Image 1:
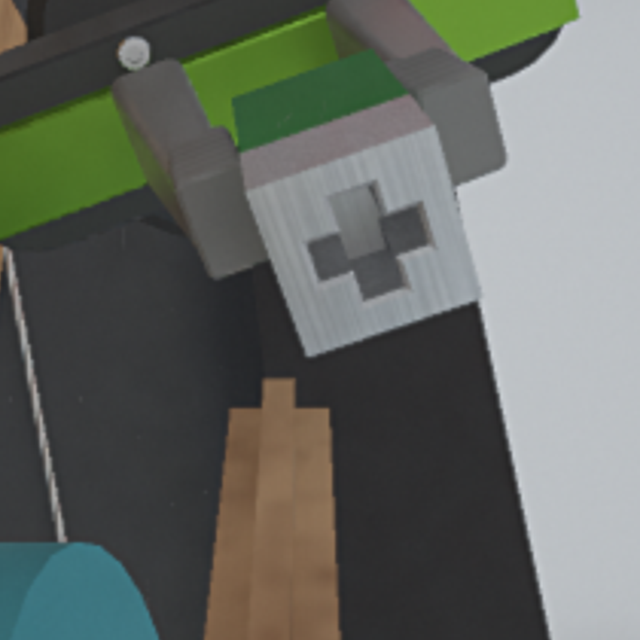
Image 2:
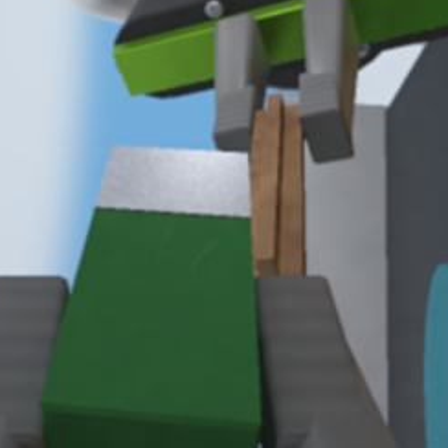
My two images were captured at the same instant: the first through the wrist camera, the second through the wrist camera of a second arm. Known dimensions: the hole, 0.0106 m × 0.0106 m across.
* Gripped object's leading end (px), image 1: (280, 420)
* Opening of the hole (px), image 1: (368, 246)
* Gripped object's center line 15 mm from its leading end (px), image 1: (276, 517)
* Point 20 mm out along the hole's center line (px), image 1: (411, 345)
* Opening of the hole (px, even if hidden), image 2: (178, 203)
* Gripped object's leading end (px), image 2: (271, 285)
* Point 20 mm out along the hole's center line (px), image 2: (187, 121)
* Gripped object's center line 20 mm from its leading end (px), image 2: (275, 193)
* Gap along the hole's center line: 1 mm
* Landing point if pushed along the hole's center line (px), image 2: (271, 288)
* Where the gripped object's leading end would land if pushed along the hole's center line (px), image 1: (279, 416)
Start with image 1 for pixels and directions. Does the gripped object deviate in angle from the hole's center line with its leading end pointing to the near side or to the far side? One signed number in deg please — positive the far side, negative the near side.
0
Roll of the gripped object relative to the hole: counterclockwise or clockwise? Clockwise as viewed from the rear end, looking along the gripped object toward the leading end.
Clockwise
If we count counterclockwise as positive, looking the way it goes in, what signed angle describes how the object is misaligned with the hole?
-18°
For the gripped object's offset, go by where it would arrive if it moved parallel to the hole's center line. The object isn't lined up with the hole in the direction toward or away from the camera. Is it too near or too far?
Too far
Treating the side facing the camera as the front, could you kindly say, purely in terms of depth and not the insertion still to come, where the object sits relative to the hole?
Behind it
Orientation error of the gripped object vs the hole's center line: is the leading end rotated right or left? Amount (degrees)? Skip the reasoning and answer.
6 degrees right
